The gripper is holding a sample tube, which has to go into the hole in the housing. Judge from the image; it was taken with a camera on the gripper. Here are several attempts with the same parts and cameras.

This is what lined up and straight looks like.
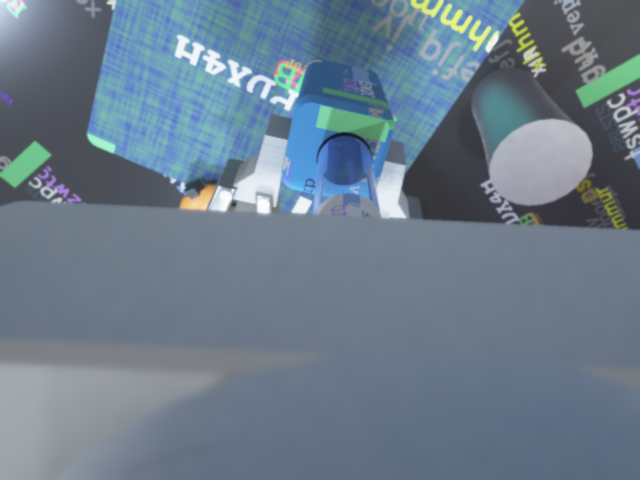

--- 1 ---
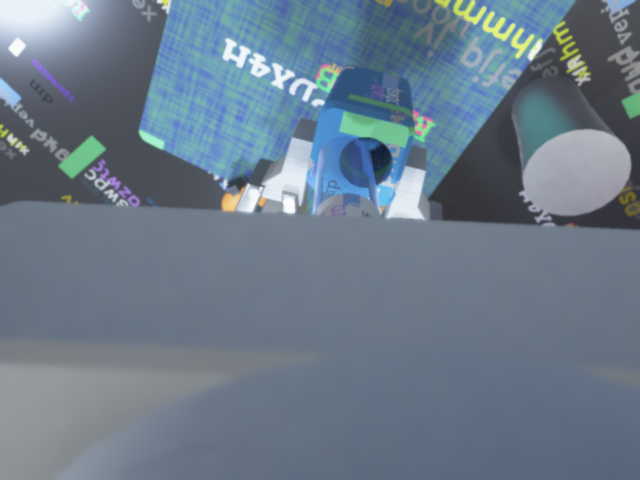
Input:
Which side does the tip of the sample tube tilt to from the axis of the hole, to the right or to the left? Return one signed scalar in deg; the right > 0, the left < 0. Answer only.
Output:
-6

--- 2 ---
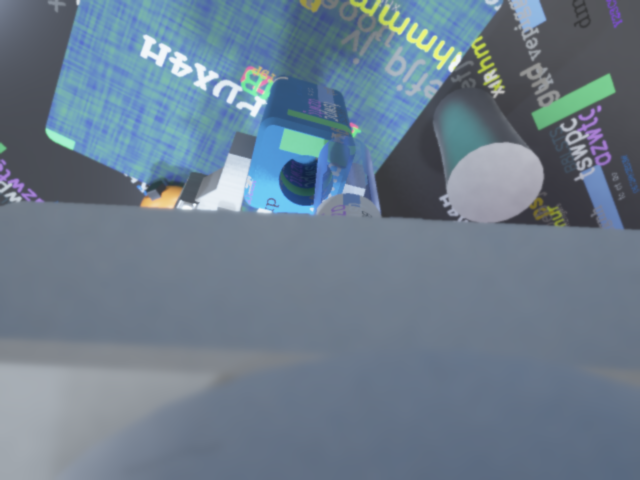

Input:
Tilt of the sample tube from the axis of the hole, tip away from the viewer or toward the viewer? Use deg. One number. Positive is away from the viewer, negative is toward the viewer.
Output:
0

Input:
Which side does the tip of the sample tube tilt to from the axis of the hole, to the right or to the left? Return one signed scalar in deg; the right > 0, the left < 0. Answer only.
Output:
+3

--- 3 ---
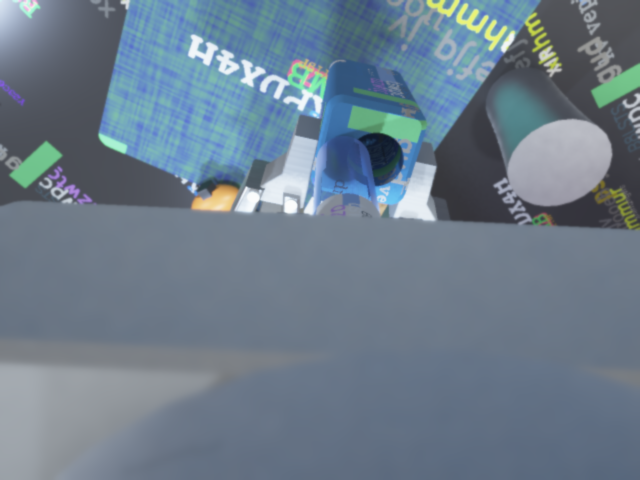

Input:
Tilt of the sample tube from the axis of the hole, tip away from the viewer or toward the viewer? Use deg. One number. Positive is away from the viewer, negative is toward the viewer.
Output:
0

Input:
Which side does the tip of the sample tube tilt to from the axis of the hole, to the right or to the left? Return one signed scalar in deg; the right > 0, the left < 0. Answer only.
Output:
0
